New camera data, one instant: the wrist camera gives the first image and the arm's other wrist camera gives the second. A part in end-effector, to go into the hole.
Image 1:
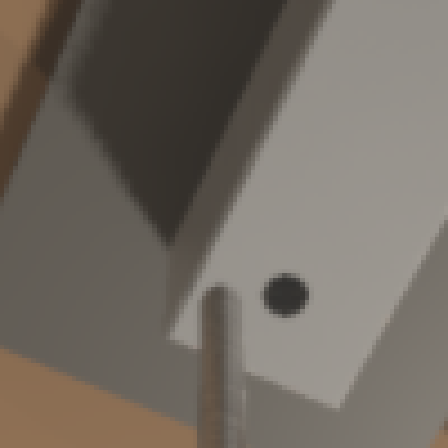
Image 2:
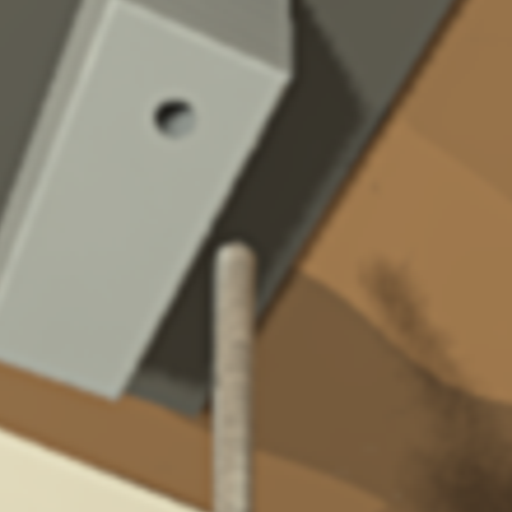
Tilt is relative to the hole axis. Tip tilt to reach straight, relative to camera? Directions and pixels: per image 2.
3° away from the camera.

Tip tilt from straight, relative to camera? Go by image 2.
3° toward the camera.

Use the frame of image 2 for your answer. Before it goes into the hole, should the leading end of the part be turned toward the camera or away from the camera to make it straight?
away

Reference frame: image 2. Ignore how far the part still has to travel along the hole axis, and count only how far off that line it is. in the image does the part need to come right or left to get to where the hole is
left

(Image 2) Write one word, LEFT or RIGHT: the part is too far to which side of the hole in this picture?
RIGHT

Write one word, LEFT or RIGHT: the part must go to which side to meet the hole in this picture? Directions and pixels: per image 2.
LEFT

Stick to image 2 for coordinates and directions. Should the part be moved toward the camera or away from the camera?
toward the camera

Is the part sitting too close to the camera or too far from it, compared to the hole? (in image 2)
Too far
